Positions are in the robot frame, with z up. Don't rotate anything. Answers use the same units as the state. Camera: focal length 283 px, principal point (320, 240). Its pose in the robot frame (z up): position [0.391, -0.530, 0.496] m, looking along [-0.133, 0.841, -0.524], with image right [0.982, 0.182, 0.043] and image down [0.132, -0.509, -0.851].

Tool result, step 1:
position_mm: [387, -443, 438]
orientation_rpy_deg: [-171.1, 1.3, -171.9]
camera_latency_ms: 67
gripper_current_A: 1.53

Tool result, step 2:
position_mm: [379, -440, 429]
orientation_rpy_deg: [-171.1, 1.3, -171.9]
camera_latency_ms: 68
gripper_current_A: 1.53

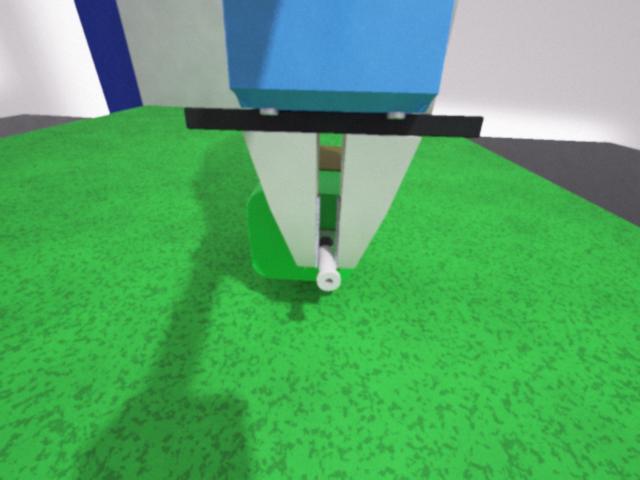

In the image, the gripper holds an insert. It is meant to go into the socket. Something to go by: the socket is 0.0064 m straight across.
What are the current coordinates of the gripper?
[379, -440, 429]
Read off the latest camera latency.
68 ms
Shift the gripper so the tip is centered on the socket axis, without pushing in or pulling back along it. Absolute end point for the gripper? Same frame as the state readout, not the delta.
[379, -440, 429]
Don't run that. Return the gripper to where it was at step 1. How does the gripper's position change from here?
[8, -3, 9]
